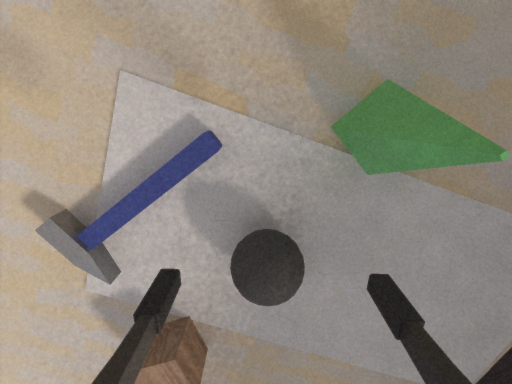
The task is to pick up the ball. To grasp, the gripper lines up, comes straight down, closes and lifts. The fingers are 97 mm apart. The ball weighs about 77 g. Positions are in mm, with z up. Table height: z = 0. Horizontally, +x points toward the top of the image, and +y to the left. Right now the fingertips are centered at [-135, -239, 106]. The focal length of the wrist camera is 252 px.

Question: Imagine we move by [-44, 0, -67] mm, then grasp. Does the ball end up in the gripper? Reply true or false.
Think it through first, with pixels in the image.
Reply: Open fingertips: [210, 269] and [327, 272]
Their height above the table: 38 mm
Way in: clear.
The fingers overlap it by 25 mm from their tips.
Width at the pads: 60 mm
Once gripped, the pads press on it about 10° from head-on.
Weight: about 77 g
Center of mass: [267, 266], 1 mm horizontally from the middle of where it's gripped
The pads can hold that.
Answer: true
